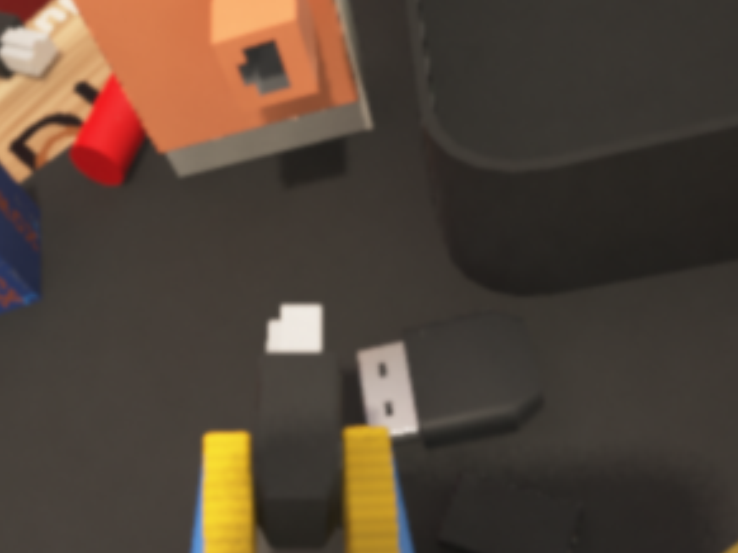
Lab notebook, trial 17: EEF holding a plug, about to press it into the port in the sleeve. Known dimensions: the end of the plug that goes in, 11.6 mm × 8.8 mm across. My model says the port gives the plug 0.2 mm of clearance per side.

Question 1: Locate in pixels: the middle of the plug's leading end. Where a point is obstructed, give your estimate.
(301, 331)

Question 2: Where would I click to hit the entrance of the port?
(267, 68)

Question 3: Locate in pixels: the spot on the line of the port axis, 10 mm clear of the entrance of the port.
(268, 103)

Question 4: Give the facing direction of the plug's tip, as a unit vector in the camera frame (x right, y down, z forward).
[0.05, -0.75, 0.66]

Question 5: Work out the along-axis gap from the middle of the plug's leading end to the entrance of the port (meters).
0.063

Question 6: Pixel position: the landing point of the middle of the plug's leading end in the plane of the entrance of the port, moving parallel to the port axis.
(289, 73)

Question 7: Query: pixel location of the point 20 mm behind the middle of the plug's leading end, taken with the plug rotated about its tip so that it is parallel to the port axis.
(306, 433)

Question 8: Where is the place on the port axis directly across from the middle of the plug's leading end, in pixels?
(275, 327)

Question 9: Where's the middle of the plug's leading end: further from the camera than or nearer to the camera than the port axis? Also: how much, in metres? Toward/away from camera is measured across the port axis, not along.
0.002 m further

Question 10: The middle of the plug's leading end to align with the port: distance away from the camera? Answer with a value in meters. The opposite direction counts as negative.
-0.002

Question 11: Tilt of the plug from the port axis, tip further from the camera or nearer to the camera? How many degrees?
17° further

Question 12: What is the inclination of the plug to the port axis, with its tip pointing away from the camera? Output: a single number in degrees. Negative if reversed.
17

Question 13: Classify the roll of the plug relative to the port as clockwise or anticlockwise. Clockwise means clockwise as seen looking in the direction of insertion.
Clockwise

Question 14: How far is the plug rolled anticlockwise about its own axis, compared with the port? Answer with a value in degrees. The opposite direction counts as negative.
-15
